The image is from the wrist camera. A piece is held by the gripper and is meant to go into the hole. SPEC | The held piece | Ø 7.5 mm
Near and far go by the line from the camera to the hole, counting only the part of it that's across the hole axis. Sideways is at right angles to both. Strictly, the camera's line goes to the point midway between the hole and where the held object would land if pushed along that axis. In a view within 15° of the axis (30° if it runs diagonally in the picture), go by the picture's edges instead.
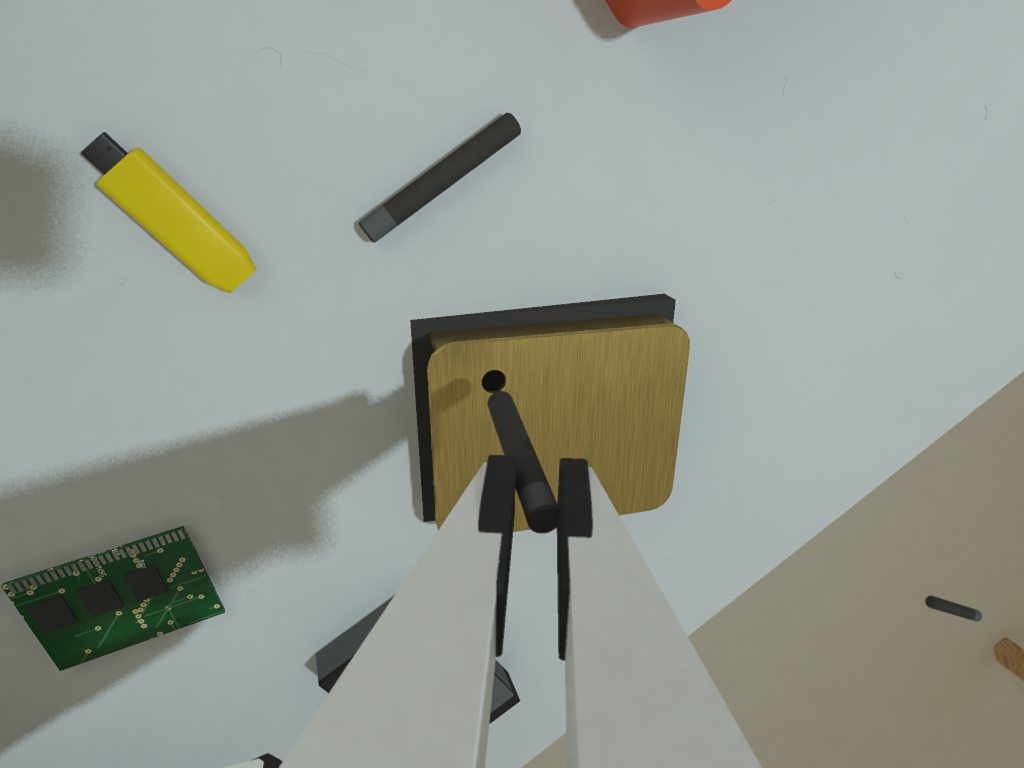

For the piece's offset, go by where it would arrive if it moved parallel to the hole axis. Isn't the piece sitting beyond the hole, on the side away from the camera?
No

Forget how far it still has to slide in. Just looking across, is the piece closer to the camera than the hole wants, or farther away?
closer

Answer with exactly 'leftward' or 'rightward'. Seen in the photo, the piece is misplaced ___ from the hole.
leftward

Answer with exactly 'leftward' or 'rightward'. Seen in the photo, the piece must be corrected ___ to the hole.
rightward

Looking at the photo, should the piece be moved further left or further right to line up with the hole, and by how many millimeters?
Further right, 1 mm

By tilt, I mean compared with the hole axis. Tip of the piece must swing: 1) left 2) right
1
